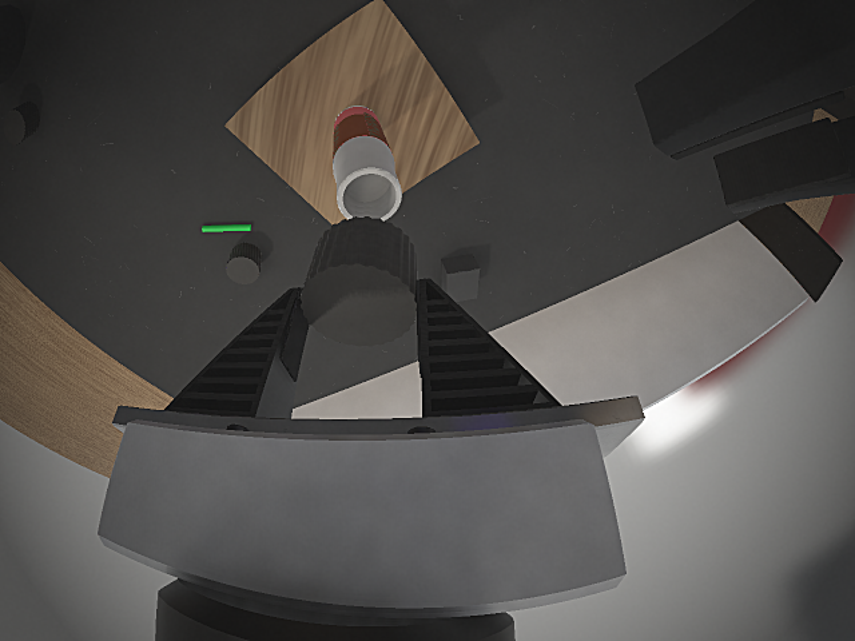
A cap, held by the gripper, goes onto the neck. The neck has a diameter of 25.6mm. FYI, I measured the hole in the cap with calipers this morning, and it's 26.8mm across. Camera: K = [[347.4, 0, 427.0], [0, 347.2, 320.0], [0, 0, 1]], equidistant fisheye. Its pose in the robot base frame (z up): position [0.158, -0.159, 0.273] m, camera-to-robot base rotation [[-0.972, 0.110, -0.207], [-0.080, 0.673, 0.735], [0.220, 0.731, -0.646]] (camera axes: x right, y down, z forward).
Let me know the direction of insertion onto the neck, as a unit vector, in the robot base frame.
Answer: [0.00, 0.00, -1.00]

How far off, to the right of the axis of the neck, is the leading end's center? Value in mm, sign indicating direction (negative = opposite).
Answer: -4.9

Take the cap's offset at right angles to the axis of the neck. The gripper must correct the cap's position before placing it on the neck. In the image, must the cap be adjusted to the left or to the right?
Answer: To the right

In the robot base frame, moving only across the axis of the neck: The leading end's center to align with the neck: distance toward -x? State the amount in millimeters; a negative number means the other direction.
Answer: +4.5

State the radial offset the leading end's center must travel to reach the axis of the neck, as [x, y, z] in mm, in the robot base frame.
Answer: [-4.5, -4.0, 0.0]

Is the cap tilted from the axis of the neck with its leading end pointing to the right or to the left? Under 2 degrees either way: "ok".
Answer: Right

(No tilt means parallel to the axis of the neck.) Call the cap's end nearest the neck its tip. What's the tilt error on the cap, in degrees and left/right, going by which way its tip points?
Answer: 11° right

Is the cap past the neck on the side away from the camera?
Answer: Yes

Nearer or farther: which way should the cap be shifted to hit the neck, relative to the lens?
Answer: Nearer

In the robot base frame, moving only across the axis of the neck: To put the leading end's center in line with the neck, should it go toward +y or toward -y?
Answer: -y
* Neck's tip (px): (369,198)
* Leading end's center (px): (365,260)
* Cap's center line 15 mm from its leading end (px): (360,292)
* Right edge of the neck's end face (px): (400,193)
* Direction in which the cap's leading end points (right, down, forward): [-0.03, -0.75, 0.66]
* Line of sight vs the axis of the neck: 28 degrees
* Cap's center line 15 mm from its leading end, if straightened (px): (370,291)
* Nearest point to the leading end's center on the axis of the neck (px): (379,248)
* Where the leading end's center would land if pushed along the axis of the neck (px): (358,207)
